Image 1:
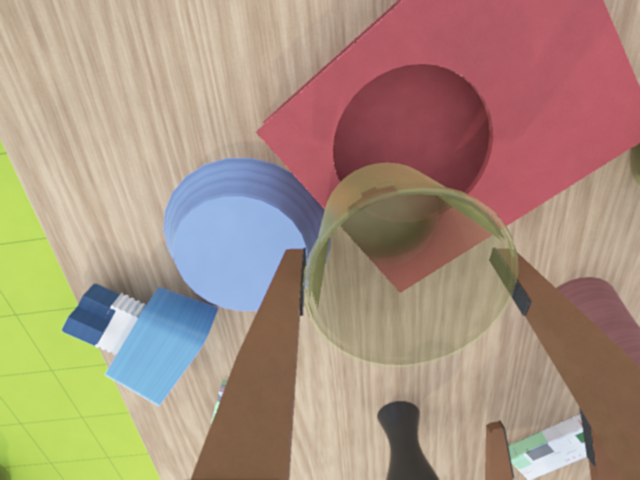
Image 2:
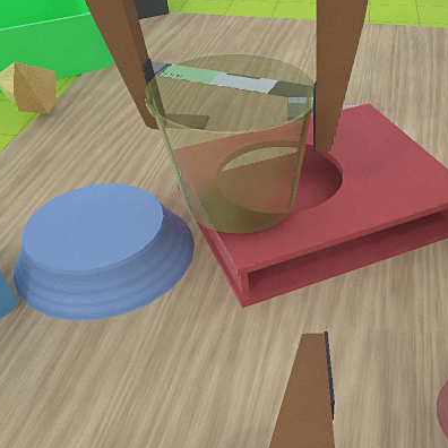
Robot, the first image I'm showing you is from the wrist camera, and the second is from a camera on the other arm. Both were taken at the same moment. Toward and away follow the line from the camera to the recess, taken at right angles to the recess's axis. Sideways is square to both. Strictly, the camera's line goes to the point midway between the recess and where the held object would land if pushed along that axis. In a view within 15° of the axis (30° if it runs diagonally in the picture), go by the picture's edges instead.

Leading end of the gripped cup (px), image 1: (382, 219)
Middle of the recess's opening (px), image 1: (412, 150)
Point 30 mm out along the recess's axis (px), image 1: (432, 176)
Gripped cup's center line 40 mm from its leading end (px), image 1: (404, 275)
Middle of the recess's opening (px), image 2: (279, 173)
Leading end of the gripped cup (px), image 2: (240, 198)
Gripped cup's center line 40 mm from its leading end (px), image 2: (234, 107)
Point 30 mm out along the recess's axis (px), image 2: (277, 111)
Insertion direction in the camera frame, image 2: [0.01, 0.66, 0.75]
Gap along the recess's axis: 3.5 mm
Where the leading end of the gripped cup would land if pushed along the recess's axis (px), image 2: (241, 204)
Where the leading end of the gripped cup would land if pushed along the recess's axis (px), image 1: (381, 216)
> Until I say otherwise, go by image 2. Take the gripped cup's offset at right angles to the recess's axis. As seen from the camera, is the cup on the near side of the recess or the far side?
near
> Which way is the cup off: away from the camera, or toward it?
toward
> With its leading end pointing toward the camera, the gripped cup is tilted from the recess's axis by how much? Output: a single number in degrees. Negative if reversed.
0
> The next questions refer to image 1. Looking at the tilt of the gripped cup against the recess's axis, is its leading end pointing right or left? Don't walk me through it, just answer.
Left
